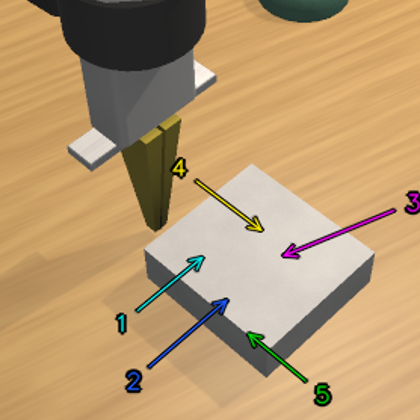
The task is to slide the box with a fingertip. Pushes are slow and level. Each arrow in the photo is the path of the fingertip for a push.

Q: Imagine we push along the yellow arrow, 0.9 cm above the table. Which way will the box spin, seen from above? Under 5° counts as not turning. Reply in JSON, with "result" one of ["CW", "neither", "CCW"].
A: {"result": "CW"}
